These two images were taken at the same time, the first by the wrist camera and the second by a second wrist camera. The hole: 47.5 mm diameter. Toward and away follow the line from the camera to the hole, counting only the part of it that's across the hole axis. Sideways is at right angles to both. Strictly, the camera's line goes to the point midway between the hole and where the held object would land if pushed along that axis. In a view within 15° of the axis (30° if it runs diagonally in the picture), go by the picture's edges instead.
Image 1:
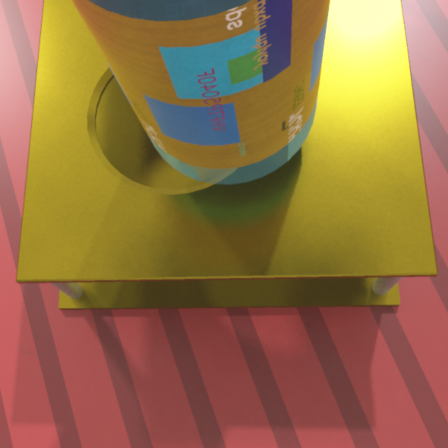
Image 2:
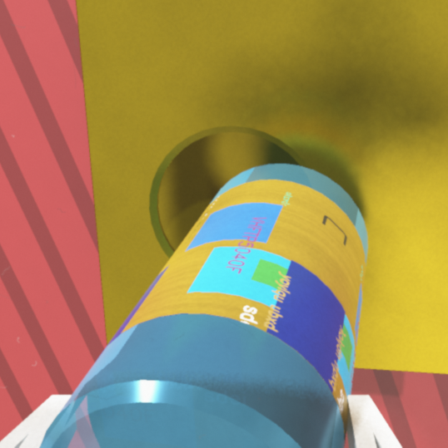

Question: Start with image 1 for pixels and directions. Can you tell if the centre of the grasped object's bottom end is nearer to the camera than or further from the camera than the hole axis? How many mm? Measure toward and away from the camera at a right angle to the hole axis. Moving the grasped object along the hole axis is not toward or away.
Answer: 6 mm nearer
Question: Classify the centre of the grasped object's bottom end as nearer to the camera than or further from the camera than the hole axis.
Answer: Nearer
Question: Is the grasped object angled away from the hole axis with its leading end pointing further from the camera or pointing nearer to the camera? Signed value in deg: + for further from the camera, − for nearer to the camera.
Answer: 4
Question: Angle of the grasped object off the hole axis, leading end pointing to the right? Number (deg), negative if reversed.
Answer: 4
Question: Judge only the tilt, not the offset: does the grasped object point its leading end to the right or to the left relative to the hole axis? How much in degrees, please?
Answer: 4° right
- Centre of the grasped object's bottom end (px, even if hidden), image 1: (229, 105)
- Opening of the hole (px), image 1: (174, 111)
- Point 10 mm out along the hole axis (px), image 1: (169, 92)
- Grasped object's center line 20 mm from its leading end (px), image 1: (221, 68)
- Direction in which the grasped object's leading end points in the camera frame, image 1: [0.19, 0.23, 0.95]
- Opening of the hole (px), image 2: (235, 213)
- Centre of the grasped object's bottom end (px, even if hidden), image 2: (286, 238)
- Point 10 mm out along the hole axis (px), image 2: (228, 224)
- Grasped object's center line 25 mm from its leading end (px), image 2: (268, 283)
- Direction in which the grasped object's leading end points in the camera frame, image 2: [0.17, -0.38, 0.91]
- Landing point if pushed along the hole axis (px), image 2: (289, 228)
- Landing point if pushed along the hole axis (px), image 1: (229, 121)
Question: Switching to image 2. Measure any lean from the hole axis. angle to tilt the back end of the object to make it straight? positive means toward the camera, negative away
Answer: +6°
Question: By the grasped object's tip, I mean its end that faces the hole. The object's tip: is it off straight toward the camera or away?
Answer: Toward, by 6°.
